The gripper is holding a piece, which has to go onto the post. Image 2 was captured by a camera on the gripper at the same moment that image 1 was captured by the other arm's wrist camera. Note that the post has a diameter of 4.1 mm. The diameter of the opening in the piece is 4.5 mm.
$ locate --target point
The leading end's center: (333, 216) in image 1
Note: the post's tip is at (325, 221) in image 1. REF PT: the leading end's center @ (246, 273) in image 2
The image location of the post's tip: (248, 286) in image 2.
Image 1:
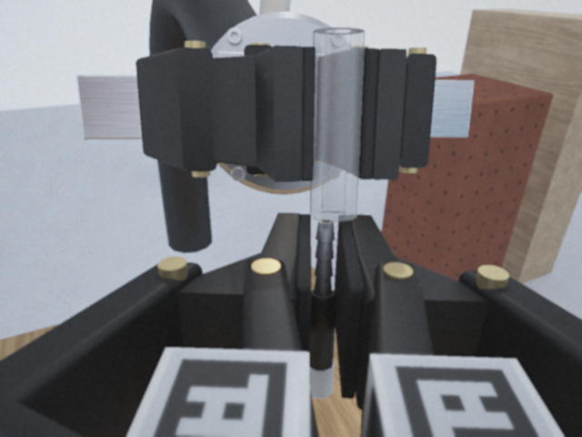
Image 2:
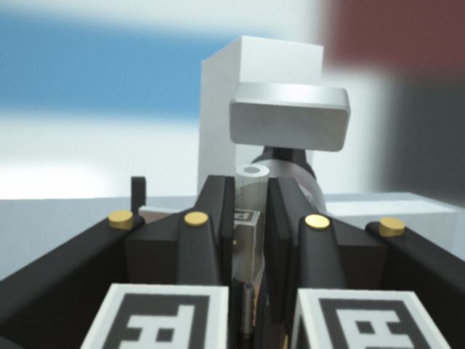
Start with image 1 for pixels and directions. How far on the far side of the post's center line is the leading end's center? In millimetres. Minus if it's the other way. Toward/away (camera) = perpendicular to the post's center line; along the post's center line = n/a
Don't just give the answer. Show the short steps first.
Image 1: leading end at (333, 216), post at (325, 221)
Image 2: leading end at (246, 273), post at (248, 286)
Let g be the gap along the axis, d the offset away from image 1's camera, and s the offset to the right in image 1
s ≈ 1.4 mm
In image 1 it looks 1.0 mm out along the axis: 0.95 g + 0.3 d = 1.0
In image 2 it looks 3.8 mm out along the axis: 0.78 g - 0.61 d + 0.12 s = 3.8
Solving: g = 2.1 mm, d = -3.3 mm
=> -3.3
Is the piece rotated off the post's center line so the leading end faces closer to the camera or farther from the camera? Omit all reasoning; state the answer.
Closer
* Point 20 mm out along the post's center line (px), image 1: (330, 123)
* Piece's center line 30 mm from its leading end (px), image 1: (338, 58)
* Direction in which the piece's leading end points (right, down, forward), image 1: [-0.01, 0.97, 0.26]
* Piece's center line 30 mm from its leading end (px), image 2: (251, 185)
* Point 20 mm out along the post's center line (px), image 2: (251, 227)
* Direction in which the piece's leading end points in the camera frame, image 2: [-0.03, 0.92, 0.39]
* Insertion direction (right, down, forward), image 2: [-0.02, 0.94, 0.35]
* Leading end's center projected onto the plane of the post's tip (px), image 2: (246, 278)
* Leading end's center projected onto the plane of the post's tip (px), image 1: (332, 226)
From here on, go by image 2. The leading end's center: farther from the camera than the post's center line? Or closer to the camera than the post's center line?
Farther
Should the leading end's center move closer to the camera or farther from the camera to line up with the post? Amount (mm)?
Closer, 3.5 mm
